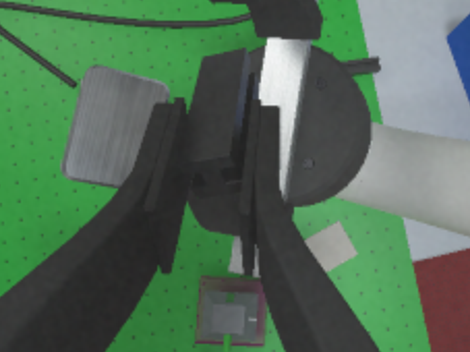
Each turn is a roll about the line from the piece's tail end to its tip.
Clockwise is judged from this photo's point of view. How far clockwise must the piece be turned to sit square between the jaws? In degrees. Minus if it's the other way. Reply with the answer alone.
17
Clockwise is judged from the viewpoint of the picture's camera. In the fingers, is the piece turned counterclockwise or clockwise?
Counterclockwise
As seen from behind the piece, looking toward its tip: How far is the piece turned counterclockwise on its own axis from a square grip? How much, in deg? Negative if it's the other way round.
17
